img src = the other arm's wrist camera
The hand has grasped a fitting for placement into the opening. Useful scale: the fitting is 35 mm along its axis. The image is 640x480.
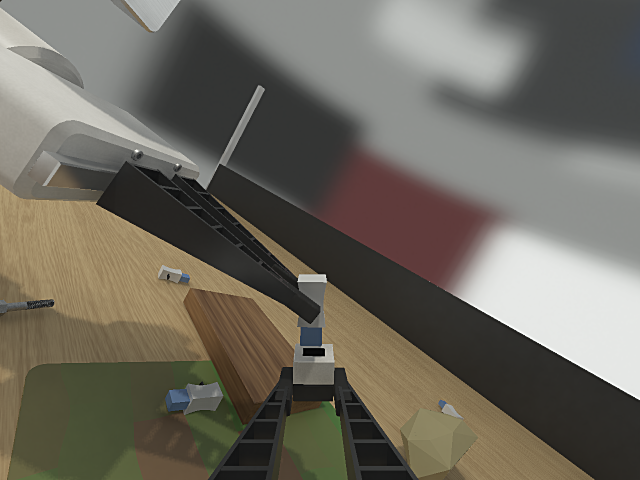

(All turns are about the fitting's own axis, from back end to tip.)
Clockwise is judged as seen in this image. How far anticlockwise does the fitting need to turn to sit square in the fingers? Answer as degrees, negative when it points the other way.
0.0

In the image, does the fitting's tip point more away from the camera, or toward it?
away
